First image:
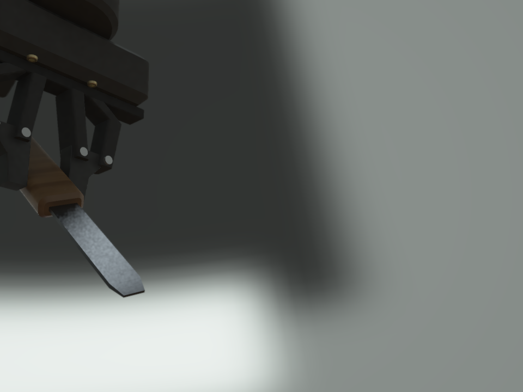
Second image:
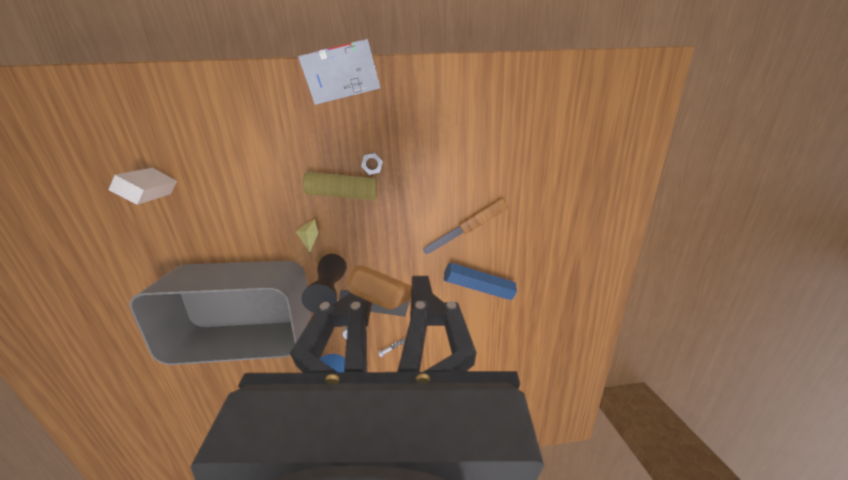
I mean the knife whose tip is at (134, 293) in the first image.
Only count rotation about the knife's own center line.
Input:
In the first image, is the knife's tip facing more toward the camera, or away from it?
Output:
toward
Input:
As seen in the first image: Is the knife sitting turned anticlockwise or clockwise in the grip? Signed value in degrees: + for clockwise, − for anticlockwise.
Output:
-24
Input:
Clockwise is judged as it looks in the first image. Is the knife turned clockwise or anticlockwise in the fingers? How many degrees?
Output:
anticlockwise, 24°
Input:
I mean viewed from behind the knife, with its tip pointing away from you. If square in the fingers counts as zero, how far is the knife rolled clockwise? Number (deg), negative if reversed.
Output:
24
